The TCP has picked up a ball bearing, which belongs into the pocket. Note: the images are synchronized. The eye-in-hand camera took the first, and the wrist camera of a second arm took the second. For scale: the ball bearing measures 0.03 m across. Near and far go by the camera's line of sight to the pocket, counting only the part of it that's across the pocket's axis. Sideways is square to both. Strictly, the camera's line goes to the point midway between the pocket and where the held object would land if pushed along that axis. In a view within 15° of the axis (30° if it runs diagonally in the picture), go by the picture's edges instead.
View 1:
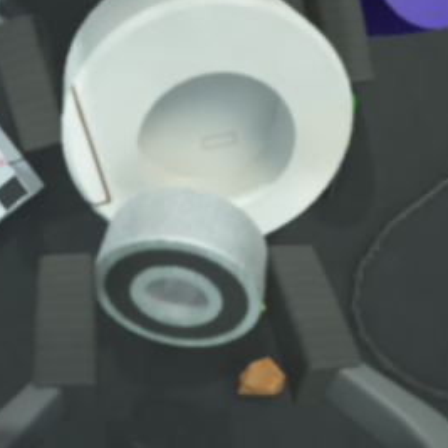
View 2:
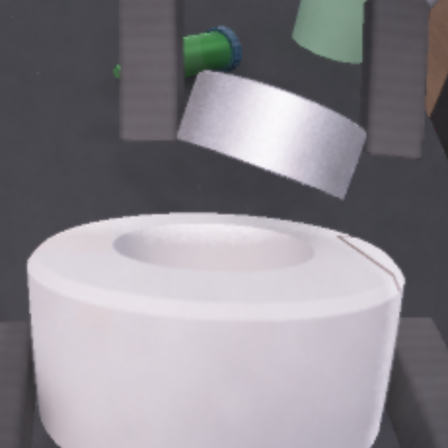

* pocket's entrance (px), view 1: [218, 146]
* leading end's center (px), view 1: [186, 249]
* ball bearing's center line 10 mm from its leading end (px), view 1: [177, 290]
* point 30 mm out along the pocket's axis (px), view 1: [261, 256]
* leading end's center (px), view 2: [260, 167]
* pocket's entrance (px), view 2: [213, 243]
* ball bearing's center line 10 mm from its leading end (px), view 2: [279, 113]
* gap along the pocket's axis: 10.2 mm
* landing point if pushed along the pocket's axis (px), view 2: [257, 225]
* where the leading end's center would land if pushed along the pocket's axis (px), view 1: [178, 215]
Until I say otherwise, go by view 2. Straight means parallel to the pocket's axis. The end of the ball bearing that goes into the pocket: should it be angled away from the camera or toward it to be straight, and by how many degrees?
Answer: Away from the camera, 6°
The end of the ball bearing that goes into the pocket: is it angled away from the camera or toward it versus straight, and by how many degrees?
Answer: Toward the camera, 6°
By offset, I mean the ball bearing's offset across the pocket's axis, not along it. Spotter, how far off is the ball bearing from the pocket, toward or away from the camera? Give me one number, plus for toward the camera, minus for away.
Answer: -15.7 mm
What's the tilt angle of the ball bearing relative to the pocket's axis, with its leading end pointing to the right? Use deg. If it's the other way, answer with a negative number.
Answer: -17
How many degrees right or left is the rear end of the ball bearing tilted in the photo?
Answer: 17° right.
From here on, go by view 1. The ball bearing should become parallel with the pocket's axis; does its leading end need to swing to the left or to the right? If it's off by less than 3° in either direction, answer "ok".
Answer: left
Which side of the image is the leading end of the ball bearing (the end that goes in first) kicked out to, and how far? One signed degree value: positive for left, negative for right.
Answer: -18°
